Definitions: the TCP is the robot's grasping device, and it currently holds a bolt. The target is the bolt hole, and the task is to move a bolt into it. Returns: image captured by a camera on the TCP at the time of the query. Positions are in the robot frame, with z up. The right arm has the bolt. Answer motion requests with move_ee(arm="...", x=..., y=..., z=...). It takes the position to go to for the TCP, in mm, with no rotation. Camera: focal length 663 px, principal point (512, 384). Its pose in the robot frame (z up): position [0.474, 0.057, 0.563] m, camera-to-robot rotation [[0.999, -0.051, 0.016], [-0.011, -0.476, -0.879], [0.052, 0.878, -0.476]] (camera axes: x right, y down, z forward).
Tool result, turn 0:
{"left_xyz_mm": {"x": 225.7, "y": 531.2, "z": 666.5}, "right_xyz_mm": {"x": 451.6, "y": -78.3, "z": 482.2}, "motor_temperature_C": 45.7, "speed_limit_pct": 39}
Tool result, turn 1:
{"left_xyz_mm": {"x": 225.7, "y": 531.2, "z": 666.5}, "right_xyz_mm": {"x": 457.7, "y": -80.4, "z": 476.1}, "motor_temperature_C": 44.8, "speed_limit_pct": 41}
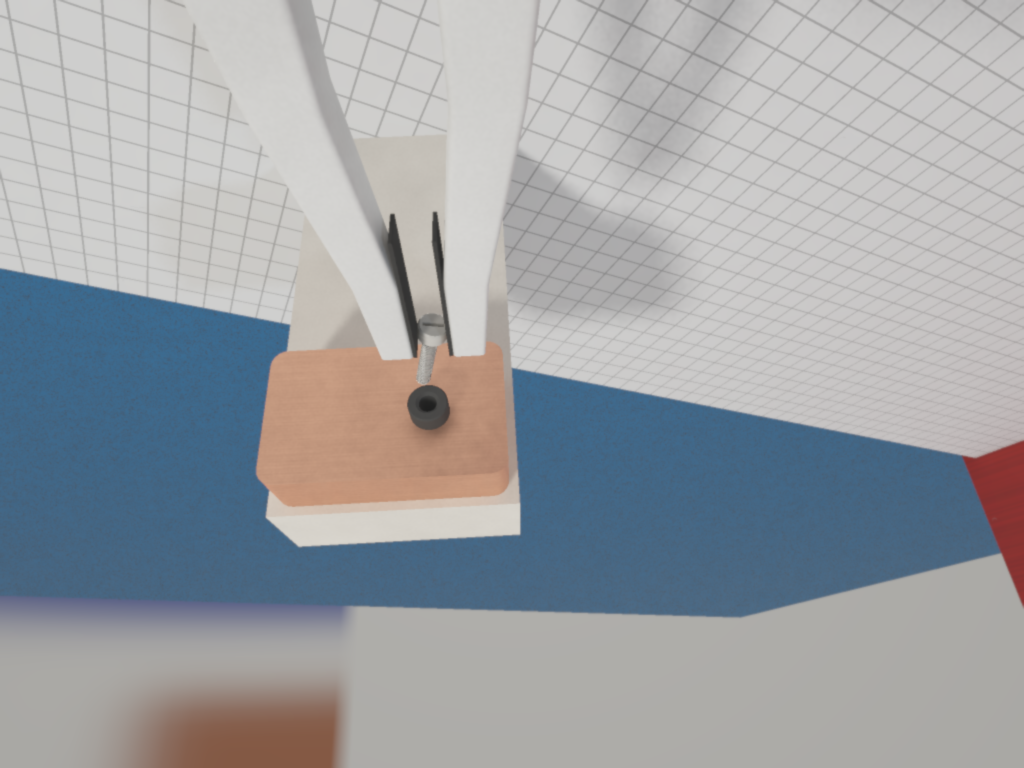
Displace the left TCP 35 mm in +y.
move_ee(arm="left", x=225.7, y=566.2, z=666.5)
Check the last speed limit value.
41%
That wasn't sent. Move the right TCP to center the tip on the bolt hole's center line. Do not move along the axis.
move_ee(arm="right", x=456.9, y=-80.4, z=475.3)
